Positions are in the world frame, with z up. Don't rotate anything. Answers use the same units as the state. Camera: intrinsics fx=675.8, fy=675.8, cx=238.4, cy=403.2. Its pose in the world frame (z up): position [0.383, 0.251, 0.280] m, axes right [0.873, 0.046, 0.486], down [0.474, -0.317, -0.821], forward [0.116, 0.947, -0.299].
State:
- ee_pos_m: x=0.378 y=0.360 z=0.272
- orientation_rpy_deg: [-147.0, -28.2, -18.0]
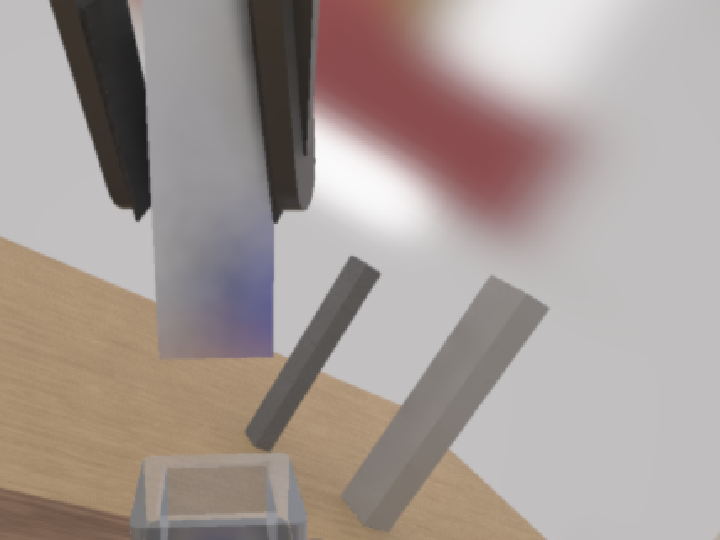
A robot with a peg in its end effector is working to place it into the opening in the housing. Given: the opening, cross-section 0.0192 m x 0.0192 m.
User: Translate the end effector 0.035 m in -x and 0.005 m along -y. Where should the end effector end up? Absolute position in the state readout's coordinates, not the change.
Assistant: x=0.343 y=0.355 z=0.272
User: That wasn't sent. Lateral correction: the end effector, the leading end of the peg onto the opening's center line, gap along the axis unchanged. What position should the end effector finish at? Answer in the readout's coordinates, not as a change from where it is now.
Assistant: x=0.378 y=0.360 z=0.272
